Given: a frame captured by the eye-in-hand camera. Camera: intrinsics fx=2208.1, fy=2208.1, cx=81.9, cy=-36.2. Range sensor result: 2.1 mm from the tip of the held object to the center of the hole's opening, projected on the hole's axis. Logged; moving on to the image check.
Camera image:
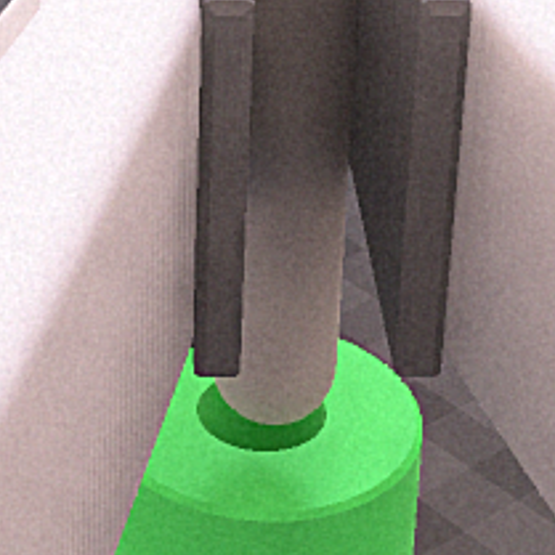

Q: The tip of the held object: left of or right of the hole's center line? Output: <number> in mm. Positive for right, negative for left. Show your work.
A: Leading end at (271, 411), hole at (261, 410)
Gap along the axis ≈ 2.1 mm
Pushed straight in, it lands at (270, 439)
Its miss has a component of 9.9 px right
Scale that way ≈ 16.72 px/mm
Offset = 9.9 / 16.72 = 0.6 mm
Final answer: 0.6
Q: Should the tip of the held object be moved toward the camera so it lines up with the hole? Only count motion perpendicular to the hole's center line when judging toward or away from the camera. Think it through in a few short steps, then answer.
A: Leading end at (271, 411), hole at (261, 410)
Gap along the axis ≈ 2.1 mm
Pushed straight in, it lands at (270, 439)
Its miss has a component of 27.9 px toward the camera
Scale that way ≈ 10.27 px/mm
Offset = 27.9 / 10.27 = 2.7 mm
Final answer: No
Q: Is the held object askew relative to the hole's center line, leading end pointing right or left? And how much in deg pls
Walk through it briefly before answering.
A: Leading end at (271, 411)
20 mm back along its center line: (284, 115)
If it were straight, that would be at (284, 115)
The difference has a component of 0.0 px right
At about 18.2 px/mm, that's 0.0 / 18.2 = 0.0 mm
Its rear end leans asin(0.0 / 20) = 0° that way
Final answer: 0 degrees
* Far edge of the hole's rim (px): (263, 372)
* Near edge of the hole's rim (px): (259, 451)
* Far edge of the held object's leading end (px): (272, 394)
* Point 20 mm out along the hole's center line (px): (273, 123)
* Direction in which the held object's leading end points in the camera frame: [0.00, 0.90, 0.43]
